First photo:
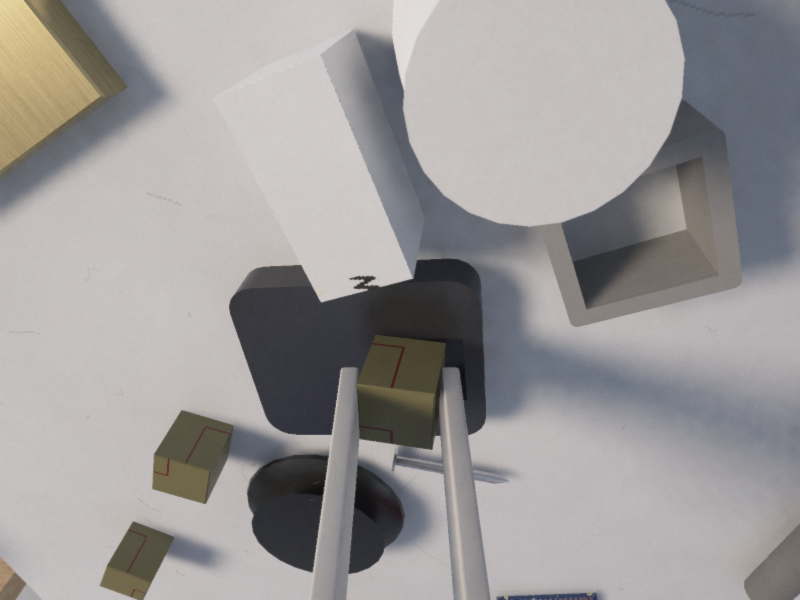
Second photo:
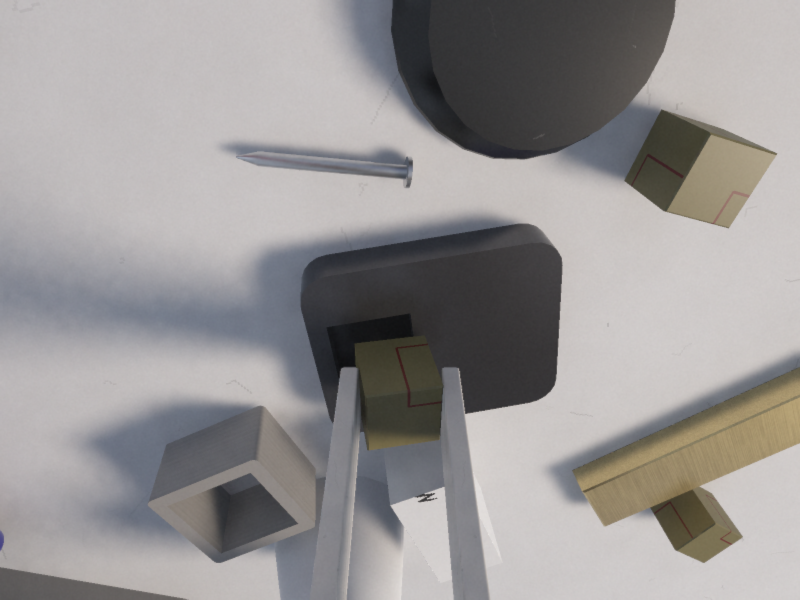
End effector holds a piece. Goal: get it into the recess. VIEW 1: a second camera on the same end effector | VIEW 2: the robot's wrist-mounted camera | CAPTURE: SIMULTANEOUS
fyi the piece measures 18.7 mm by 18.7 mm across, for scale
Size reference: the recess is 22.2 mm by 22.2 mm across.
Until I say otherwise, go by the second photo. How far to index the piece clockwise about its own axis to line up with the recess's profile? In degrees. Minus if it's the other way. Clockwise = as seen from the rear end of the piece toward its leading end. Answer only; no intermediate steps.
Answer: -7

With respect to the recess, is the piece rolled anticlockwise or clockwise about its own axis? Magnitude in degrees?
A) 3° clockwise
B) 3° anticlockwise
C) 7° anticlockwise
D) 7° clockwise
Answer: D

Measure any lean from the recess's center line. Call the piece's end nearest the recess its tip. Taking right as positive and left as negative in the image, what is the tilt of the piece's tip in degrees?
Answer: -4°

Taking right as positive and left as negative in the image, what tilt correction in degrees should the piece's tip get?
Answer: 4°
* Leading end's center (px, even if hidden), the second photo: [389, 365]
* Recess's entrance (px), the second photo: [374, 353]
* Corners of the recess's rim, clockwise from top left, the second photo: [326, 327], [410, 313], [418, 376], [341, 390]

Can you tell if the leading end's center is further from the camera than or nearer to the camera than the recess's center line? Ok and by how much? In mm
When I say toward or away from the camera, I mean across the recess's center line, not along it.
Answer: Further, 3.5 mm

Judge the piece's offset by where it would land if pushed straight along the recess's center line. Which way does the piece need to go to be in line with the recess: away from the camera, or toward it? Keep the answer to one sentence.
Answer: It needs to go toward the camera.
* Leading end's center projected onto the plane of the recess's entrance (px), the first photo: [410, 360]

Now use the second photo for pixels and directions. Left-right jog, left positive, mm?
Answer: 3.6 mm

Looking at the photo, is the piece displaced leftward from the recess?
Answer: No
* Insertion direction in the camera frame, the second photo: [-0.12, -0.54, 0.83]
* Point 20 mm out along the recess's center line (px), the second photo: [381, 404]
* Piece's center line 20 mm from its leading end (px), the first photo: [395, 417]
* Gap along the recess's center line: 1.9 mm
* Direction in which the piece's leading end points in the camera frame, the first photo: [0.19, -0.53, 0.82]
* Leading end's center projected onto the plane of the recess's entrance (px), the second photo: [389, 361]
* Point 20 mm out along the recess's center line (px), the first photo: [418, 423]
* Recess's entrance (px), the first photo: [424, 370]
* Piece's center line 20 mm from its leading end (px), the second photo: [404, 418]
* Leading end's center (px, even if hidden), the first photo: [410, 365]
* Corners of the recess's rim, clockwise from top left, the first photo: [380, 339], [462, 338], [466, 399], [390, 400]
